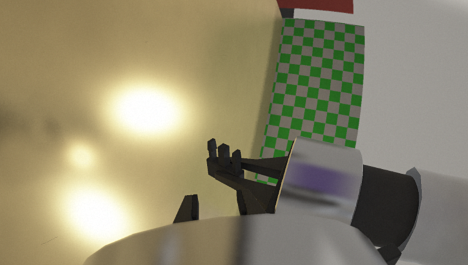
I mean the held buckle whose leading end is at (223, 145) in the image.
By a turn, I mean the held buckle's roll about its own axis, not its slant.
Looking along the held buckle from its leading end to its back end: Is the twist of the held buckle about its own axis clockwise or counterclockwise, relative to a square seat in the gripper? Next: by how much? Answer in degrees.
Clockwise, 16 degrees
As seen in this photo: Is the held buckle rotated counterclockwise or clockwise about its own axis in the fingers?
Clockwise
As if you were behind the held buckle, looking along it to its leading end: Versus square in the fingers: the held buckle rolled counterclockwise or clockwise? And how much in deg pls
Counterclockwise, 16 degrees
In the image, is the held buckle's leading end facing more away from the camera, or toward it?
Toward
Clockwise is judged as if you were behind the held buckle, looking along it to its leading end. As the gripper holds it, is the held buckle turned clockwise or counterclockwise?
Counterclockwise
